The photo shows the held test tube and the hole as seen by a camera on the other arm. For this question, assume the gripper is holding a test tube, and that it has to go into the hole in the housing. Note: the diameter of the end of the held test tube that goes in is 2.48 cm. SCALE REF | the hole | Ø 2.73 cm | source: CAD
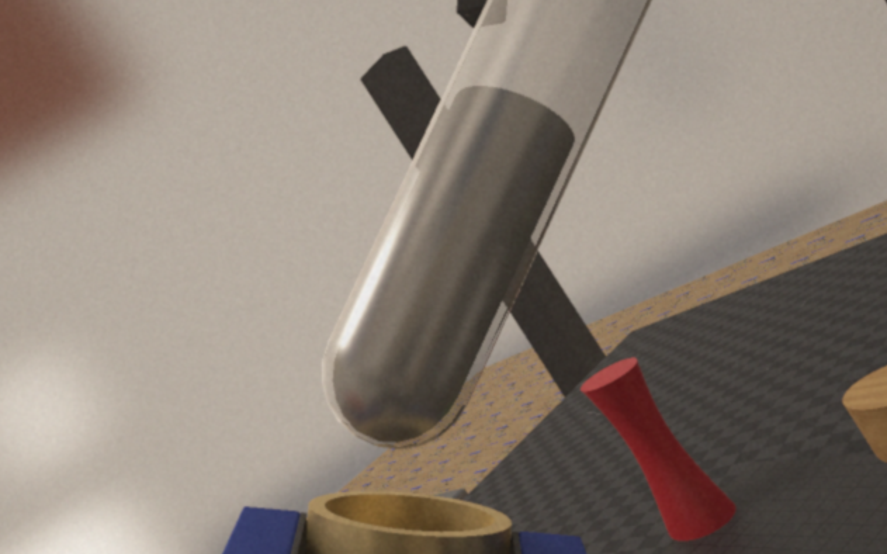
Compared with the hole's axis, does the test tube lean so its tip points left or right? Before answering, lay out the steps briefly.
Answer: Tip at (365,440)
50 mm back along its center line: (492,165)
If it were straight, that would be at (385,133)
The difference has a component of 110.0 px right
At about 6.16 px/mm, that's 110.0 / 6.16 = 17.9 mm
Its tail end leans asin(17.9 / 50) = 21° that way, so its tip points left
Final answer: left
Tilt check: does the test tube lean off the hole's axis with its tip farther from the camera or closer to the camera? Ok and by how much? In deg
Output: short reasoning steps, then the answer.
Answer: If it were straight, the test tube would be seen about 83° from end-on
It's seen about 88° from end-on
Its tail end leans 88 - 83 = 5° farther from the camera, so its tip points closer to the camera
Final answer: closer, 5 degrees
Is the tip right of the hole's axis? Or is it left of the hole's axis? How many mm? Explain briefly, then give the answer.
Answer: Tip at (365,440), hole at (408,511)
Gap along the axis ≈ 10.9 mm
Pushed straight in, it lands at (361,507)
Its miss has a component of 47.1 px left
Scale that way ≈ 6.19 px/mm
Offset = 47.1 / 6.19 = 7.6 mm
Final answer: left, 7.6 mm
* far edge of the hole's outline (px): (407,495)
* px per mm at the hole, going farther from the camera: 1.3
